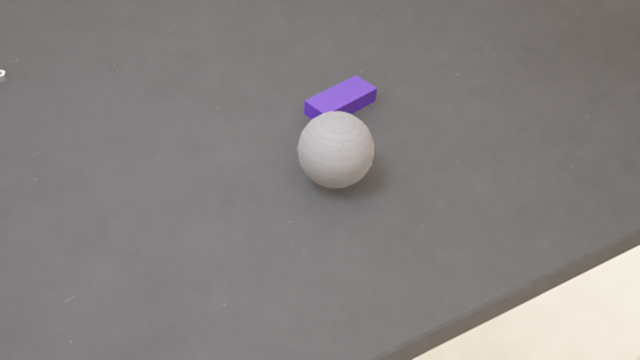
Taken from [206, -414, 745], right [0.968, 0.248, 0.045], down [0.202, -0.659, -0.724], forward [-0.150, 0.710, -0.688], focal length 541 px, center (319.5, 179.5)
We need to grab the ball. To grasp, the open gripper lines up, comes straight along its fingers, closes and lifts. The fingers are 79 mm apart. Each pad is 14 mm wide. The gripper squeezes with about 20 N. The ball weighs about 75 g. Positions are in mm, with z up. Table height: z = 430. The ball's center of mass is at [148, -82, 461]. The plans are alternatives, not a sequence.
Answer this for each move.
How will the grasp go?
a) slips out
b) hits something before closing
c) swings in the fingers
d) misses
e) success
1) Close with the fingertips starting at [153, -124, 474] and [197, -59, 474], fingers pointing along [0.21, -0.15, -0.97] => a
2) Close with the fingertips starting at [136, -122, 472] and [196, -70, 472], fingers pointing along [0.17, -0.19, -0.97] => a
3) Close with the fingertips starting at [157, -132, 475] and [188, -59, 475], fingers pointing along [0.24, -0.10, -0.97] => a
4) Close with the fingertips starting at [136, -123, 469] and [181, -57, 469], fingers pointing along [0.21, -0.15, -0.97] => e
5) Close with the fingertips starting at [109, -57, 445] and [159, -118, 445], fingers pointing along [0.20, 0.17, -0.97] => e
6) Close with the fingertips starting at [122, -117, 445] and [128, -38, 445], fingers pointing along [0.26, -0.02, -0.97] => a
